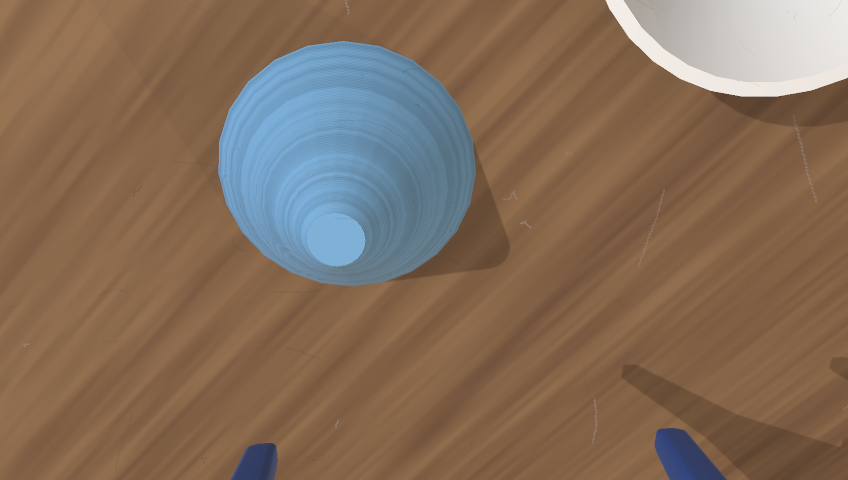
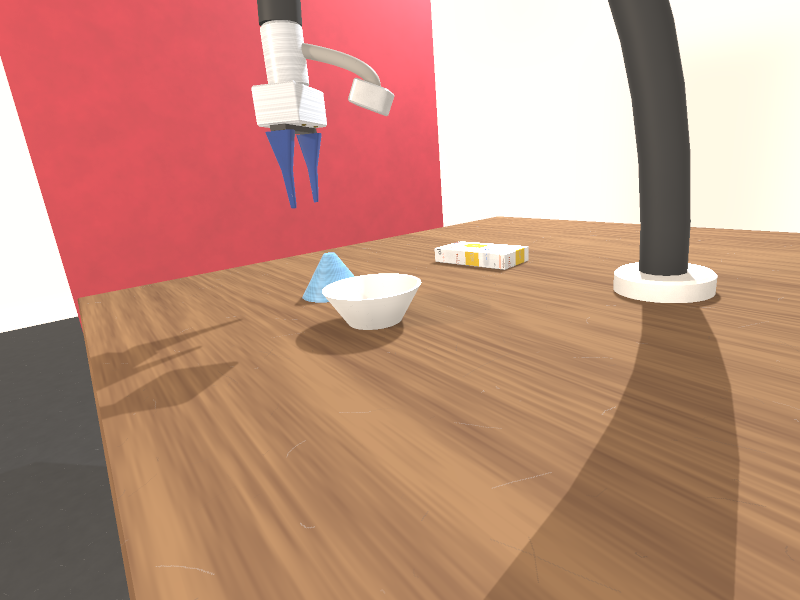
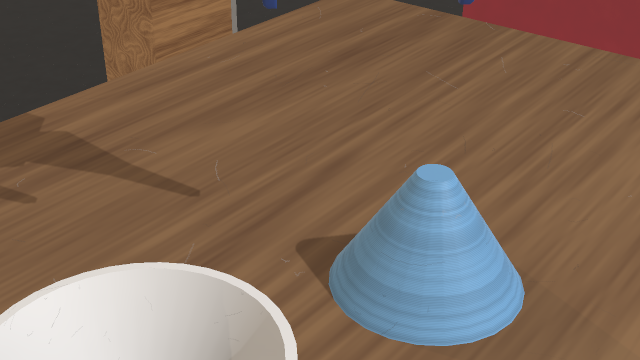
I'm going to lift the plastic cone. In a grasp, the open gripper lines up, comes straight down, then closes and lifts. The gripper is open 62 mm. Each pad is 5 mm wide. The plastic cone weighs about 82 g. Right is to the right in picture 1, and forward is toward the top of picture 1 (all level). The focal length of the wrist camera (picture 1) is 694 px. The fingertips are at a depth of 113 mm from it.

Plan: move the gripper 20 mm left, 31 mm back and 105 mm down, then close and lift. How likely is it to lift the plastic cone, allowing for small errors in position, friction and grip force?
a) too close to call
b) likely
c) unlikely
c

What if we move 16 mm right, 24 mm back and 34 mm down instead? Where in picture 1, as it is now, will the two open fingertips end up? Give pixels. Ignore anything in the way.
[383, 431] and [660, 421]

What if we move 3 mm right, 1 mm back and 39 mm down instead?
[319, 329] and [606, 320]
